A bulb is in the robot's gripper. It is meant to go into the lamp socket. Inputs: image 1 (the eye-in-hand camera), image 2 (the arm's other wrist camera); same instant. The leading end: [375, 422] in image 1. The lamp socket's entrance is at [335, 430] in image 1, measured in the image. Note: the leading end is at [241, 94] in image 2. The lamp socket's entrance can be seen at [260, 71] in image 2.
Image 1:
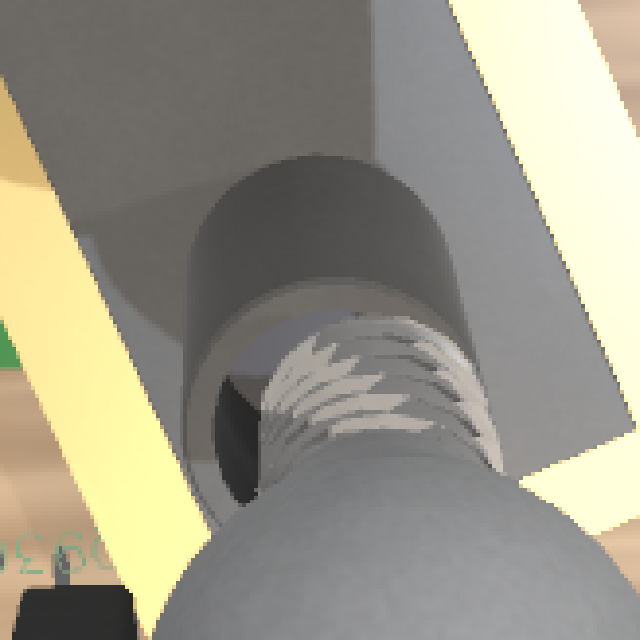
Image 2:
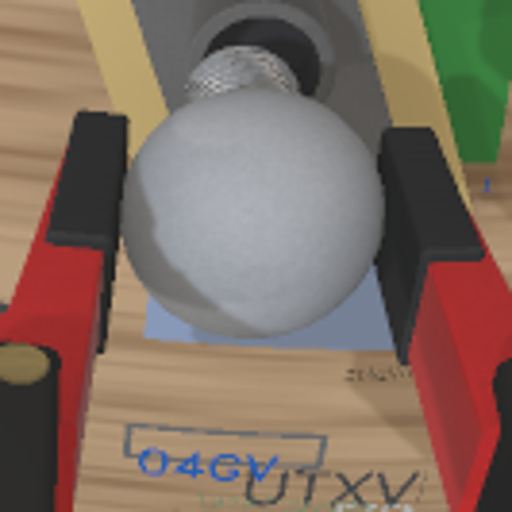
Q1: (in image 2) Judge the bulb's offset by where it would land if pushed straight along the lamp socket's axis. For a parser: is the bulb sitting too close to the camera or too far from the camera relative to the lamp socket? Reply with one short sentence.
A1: It is too far from the camera.

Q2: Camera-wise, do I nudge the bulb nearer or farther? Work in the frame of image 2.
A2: nearer

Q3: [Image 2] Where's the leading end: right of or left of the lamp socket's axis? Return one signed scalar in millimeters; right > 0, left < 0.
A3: -3
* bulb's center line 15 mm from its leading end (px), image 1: [386, 542]
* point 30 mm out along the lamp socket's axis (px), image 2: [267, 159]
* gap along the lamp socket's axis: 4 mm
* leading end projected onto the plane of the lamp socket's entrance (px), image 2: [241, 84]
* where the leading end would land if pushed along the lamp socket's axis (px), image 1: [371, 396]
